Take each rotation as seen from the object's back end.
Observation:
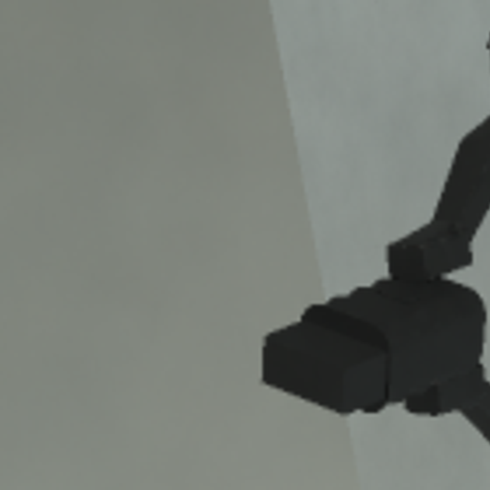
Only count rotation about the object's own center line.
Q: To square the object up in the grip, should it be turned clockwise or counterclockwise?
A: Clockwise
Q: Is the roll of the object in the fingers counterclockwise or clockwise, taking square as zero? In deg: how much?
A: Counterclockwise, 13.3°
